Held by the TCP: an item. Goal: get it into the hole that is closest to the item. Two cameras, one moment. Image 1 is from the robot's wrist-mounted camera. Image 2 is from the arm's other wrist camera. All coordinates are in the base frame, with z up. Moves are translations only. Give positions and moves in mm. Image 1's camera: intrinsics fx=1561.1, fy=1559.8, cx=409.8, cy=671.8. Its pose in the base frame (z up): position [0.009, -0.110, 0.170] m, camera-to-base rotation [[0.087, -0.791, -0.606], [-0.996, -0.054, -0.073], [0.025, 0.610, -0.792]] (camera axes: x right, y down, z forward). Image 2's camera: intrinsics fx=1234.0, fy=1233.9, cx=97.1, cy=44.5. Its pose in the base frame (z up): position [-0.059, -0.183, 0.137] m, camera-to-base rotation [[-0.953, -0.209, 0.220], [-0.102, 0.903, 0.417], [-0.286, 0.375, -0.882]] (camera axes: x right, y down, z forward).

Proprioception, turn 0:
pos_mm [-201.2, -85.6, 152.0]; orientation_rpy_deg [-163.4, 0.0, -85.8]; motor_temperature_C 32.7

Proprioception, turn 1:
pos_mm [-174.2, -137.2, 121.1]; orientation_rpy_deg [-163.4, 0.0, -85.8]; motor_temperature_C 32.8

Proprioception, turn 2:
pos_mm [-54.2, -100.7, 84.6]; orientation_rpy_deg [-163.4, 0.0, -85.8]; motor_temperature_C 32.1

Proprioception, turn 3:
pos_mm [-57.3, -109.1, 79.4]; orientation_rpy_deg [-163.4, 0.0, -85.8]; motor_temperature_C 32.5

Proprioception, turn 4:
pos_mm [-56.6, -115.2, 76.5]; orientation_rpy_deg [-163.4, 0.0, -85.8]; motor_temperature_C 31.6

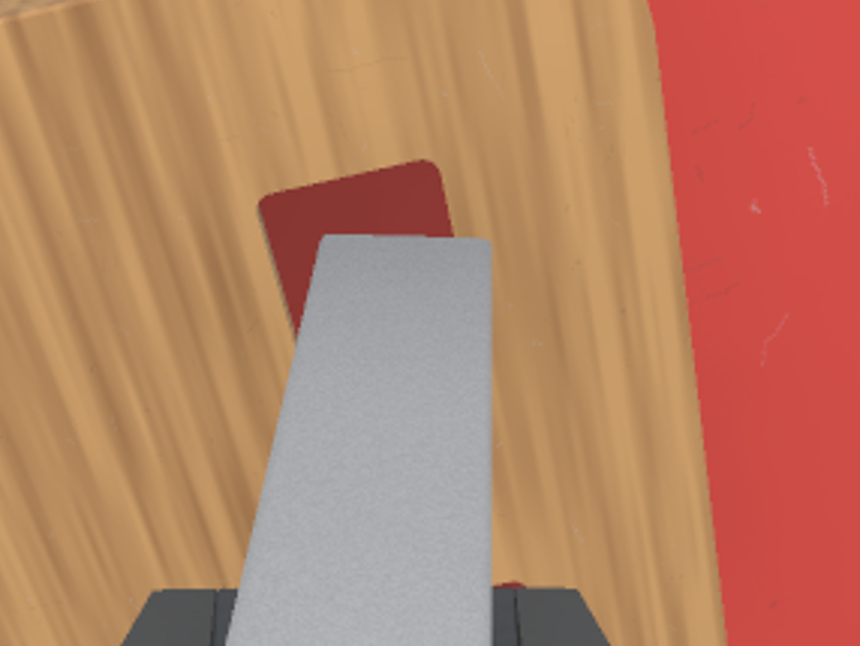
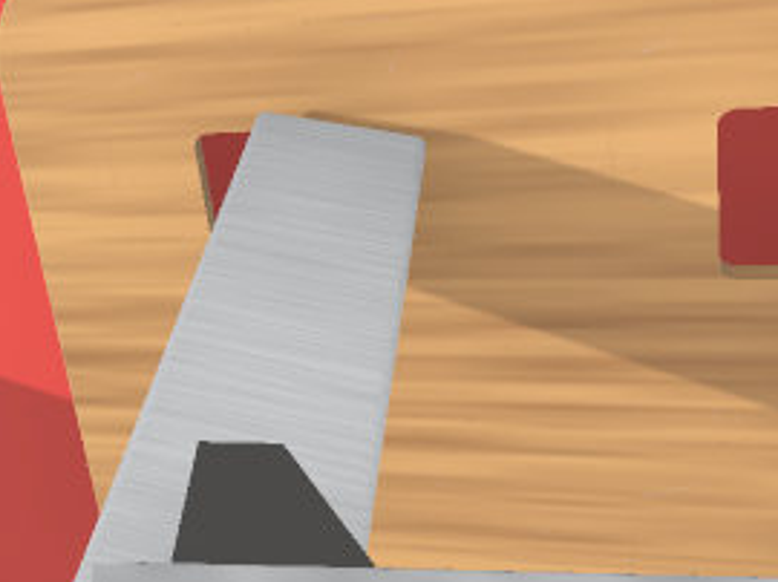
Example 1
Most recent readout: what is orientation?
[-163.4, 0.0, -85.8]
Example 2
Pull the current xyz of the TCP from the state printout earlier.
[-56.6, -115.2, 76.5]
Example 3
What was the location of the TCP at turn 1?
[-174.2, -137.2, 121.1]
